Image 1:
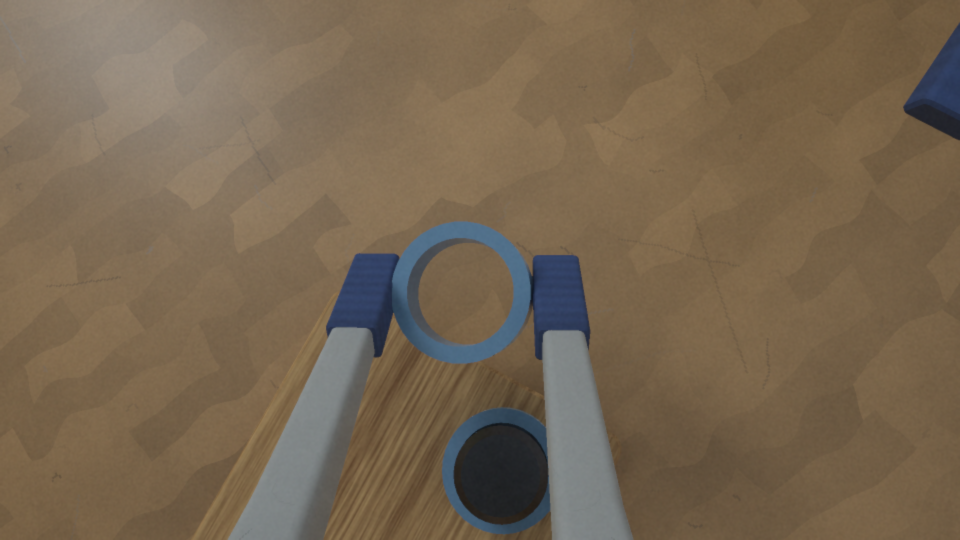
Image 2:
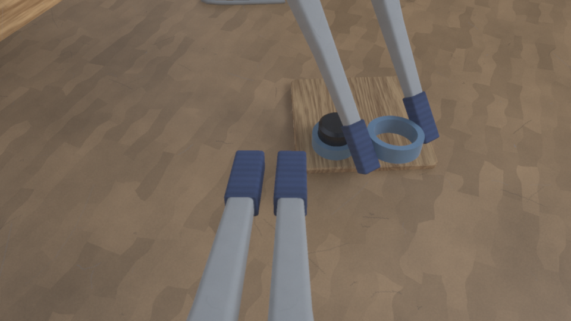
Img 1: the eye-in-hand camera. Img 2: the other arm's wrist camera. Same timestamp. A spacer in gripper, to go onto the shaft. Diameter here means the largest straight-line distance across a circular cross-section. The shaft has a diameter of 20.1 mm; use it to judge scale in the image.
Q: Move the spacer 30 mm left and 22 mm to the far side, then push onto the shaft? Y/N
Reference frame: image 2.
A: No. Tilt the spacer's back end 8° to the near side, pivoting on its leading end. Then make that move, and guide it straight on.
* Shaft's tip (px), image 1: (500, 475)
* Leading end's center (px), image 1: (467, 293)
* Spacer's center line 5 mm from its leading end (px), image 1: (463, 292)
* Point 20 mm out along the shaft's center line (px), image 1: (495, 491)
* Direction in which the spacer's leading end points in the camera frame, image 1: [0.15, 0.07, 0.99]
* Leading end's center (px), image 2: (392, 145)
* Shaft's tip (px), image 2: (336, 122)
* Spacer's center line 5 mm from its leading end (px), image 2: (394, 137)
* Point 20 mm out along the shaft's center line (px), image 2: (340, 94)
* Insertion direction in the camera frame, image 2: [0.01, 0.65, 0.76]
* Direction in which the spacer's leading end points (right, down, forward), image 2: [-0.01, 0.75, 0.66]
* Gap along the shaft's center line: 12 mm
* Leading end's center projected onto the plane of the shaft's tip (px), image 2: (387, 161)
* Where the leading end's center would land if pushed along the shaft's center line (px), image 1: (472, 301)
